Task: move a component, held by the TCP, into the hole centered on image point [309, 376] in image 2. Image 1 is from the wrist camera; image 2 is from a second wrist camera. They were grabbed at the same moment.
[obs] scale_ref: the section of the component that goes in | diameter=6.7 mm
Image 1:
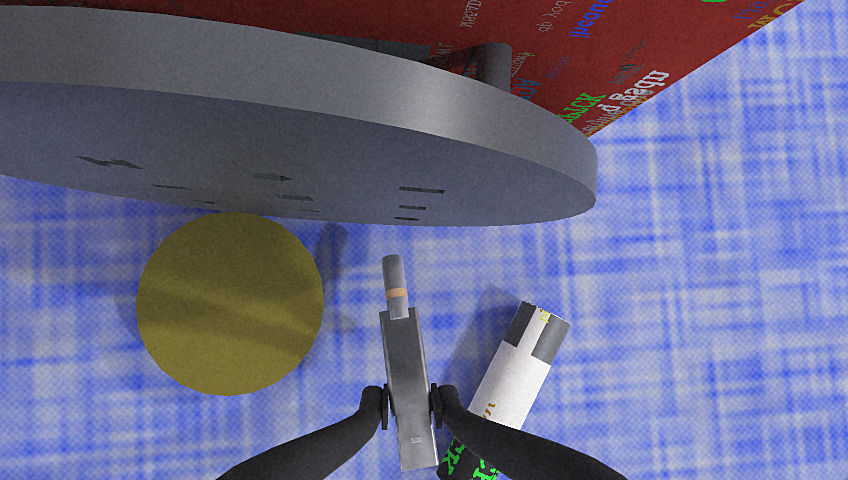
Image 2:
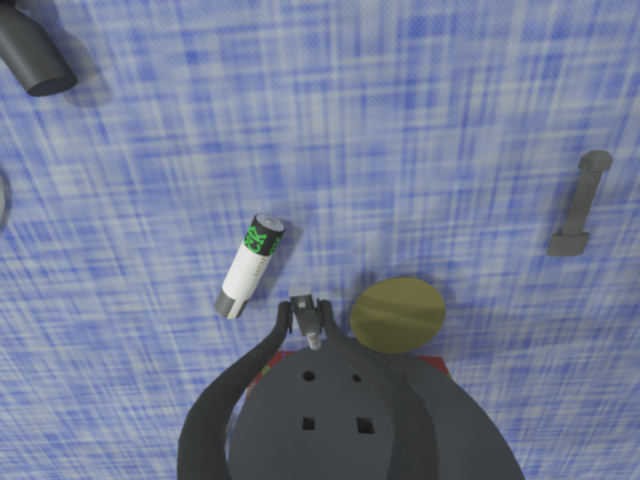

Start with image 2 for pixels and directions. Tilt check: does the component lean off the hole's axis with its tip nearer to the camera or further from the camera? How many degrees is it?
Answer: further, 24 degrees
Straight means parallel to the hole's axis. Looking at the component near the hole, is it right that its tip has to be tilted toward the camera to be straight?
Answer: Yes
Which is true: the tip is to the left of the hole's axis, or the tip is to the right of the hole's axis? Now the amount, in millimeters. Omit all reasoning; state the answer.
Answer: right, 2.2 mm
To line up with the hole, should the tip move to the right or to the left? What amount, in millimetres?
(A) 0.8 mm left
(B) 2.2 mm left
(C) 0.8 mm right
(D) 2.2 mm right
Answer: B
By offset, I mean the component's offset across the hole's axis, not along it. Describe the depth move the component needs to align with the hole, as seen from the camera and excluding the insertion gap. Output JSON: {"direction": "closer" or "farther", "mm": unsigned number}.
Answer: {"direction": "closer", "mm": 13.1}
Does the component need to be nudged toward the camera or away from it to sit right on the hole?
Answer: Toward it
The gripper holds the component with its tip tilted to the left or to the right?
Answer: The tip is tilted to the right.
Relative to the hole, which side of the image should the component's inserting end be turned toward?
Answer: Left
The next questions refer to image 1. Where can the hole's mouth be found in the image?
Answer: (406, 218)
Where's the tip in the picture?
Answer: (391, 258)
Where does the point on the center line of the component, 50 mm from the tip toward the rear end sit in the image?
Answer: (413, 424)
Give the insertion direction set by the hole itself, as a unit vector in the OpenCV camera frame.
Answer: [0.07, -0.99, 0.08]
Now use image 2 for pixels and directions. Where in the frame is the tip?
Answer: (315, 344)
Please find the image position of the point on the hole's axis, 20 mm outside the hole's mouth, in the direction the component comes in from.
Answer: (311, 350)
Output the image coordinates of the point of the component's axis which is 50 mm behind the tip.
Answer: (303, 303)
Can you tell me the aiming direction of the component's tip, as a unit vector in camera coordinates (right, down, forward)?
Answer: [0.13, 0.67, 0.73]
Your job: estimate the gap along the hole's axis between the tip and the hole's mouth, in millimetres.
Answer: 11.7 mm
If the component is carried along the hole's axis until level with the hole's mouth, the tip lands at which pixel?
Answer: (314, 358)
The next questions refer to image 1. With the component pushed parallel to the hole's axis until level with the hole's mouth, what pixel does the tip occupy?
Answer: (394, 221)
